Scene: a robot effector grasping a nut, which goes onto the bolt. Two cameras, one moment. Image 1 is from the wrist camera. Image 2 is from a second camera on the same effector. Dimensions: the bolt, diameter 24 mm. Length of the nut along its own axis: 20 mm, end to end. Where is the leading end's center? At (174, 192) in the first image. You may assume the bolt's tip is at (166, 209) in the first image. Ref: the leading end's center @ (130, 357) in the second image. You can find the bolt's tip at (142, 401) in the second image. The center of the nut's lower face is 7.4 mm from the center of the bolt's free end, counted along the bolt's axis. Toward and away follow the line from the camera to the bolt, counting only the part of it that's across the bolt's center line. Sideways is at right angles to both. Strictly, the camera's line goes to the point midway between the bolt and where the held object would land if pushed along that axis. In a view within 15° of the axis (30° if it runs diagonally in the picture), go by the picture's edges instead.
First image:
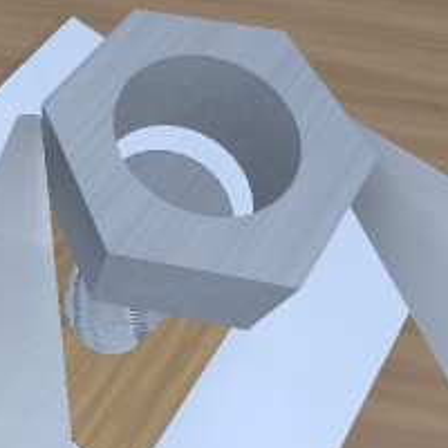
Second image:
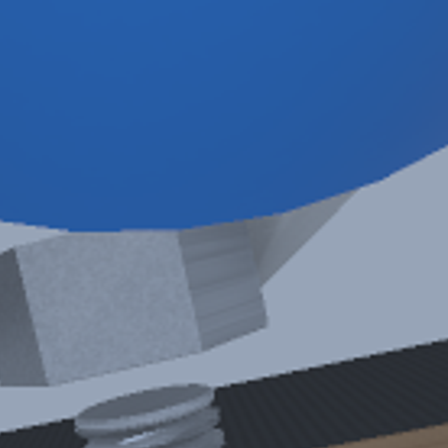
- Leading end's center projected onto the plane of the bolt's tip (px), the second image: (140, 402)
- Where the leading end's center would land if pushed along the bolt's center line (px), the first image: (164, 209)
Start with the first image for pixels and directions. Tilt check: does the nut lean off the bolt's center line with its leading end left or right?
Right
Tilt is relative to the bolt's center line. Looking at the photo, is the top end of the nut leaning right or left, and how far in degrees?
Left, 2°
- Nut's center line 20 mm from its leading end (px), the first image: (205, 130)
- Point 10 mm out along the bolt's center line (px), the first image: (180, 187)
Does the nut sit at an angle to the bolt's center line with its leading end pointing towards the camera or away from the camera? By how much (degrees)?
Towards, 2°
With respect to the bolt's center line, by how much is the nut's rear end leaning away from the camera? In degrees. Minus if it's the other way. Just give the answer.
+2
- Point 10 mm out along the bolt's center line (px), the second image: (129, 342)
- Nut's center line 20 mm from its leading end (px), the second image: (102, 235)
